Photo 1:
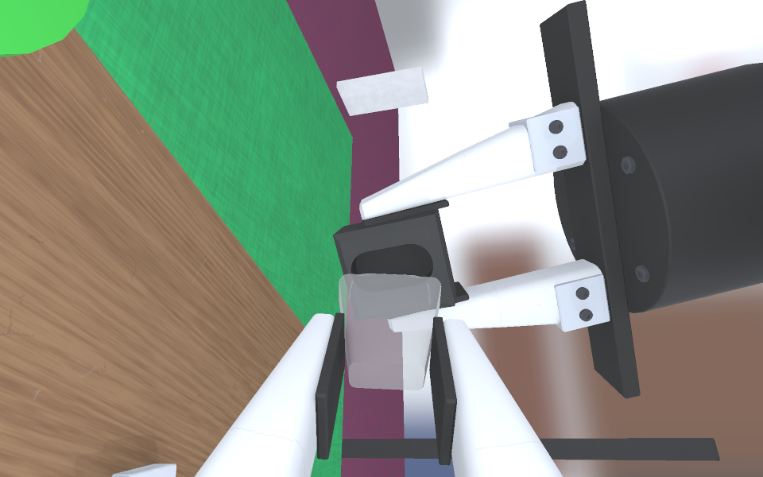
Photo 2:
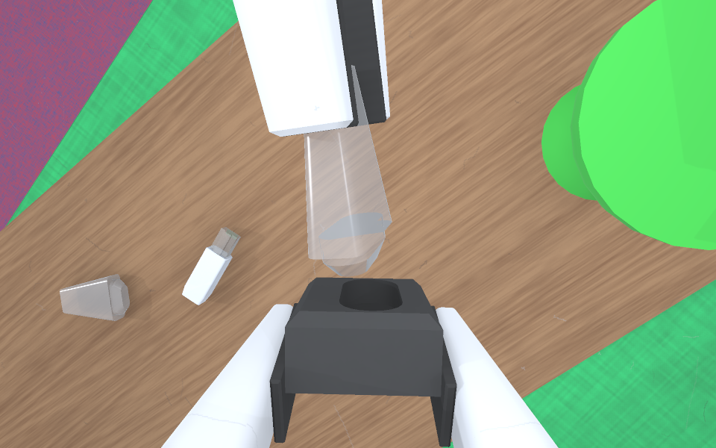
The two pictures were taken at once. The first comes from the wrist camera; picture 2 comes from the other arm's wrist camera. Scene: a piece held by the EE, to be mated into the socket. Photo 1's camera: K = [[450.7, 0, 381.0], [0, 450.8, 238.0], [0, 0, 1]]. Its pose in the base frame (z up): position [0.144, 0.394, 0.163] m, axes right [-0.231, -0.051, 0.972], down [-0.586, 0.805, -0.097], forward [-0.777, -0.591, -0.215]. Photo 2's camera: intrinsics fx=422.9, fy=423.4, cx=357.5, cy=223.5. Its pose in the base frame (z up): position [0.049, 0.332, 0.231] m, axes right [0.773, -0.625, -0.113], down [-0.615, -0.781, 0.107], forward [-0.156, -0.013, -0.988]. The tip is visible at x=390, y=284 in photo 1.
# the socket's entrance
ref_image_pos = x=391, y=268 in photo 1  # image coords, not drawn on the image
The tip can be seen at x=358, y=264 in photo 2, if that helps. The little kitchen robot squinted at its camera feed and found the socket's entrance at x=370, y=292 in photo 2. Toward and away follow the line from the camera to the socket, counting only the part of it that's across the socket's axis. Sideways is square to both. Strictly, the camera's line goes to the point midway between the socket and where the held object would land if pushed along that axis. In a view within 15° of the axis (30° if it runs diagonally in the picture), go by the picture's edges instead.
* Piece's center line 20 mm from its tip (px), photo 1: x=388, y=318
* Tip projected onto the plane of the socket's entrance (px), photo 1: x=393, y=277
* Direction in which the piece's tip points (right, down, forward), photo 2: [0.14, 0.96, 0.22]
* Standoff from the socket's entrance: 6.7 mm
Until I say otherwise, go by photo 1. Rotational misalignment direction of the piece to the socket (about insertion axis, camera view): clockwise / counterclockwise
clockwise
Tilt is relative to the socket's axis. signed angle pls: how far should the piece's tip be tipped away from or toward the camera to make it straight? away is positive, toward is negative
+2°
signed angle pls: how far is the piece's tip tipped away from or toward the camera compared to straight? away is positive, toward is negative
-2°
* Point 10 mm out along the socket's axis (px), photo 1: x=385, y=278
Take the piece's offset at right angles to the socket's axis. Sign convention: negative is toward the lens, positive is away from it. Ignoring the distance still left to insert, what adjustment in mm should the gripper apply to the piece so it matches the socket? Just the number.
-2.2
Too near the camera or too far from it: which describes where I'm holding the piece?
Too far from it.
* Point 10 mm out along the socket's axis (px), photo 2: x=371, y=250
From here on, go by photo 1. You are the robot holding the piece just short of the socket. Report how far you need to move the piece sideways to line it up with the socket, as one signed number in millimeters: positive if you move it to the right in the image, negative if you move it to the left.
-1.9 mm
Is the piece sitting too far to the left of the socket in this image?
No
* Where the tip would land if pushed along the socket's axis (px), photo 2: x=357, y=292
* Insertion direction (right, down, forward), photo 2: [-0.01, 0.99, 0.11]
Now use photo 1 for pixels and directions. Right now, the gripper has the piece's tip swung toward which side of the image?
Left
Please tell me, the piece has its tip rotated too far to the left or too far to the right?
Too far to the left.
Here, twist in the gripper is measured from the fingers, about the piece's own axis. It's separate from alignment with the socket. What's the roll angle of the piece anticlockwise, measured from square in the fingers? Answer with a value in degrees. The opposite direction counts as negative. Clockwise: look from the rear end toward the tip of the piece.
0
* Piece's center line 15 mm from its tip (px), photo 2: x=349, y=200
